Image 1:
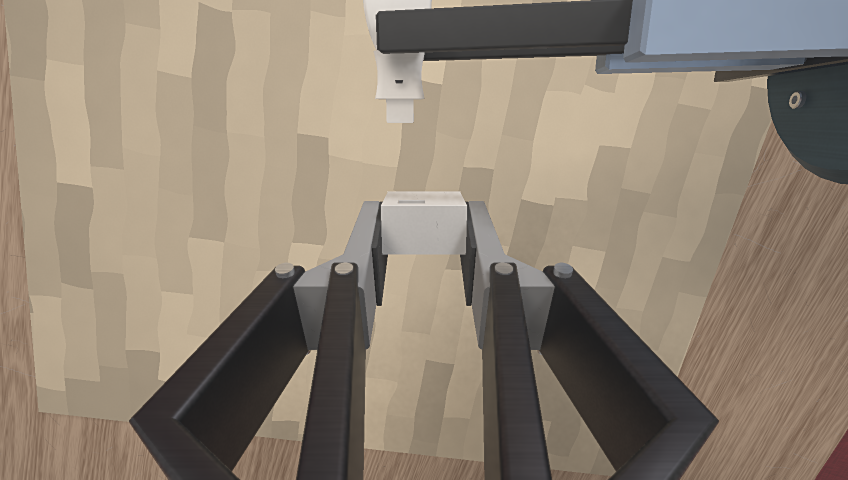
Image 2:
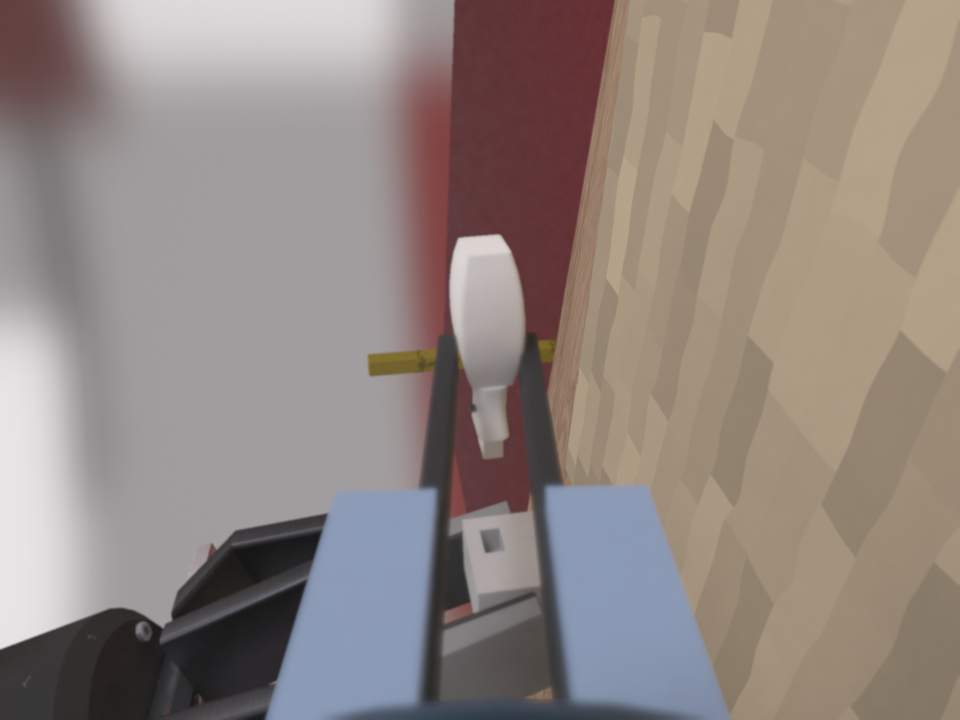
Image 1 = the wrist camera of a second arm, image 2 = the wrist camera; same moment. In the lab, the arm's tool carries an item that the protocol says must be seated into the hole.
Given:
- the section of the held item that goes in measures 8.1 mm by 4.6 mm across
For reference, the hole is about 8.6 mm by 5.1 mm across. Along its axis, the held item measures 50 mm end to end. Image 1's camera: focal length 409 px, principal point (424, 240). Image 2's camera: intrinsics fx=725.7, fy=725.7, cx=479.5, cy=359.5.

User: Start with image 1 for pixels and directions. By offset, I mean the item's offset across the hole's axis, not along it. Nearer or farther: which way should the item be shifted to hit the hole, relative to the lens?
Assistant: Nearer
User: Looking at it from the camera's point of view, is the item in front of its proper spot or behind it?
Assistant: behind
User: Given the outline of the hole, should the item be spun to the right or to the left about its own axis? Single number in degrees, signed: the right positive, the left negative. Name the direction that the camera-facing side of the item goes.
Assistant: 0.0
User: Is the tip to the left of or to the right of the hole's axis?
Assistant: Left
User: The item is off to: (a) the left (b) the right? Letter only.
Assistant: a
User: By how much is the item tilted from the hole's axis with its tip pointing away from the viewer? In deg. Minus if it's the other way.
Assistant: 0.6
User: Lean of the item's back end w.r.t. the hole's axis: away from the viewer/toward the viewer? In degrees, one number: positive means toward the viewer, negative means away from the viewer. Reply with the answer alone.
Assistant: 0.6
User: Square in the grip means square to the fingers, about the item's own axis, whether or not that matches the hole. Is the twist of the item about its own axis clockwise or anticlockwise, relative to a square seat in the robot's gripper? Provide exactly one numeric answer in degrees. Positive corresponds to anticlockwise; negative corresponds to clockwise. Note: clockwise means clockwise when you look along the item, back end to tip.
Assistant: 8.9
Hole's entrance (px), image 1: (411, 201)
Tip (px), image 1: (400, 122)
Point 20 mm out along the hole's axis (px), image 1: (410, 138)
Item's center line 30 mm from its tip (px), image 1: (398, 14)
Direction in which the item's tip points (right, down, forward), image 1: [0.00, 0.95, 0.30]
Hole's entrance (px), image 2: (492, 540)
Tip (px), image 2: (490, 449)
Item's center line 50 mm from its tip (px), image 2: (483, 245)
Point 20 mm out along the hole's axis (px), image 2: (491, 473)
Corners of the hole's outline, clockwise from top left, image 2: (479, 530), (499, 527), (505, 550), (485, 552)
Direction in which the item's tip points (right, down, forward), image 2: [0.03, 0.90, 0.44]
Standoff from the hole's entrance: 24.6 mm
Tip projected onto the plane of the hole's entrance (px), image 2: (492, 531)
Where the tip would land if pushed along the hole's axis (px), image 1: (401, 201)
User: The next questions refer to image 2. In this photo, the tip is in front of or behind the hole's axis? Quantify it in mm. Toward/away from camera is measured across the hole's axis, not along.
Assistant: Behind, 3.2 mm
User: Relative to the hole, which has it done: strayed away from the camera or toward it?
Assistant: away
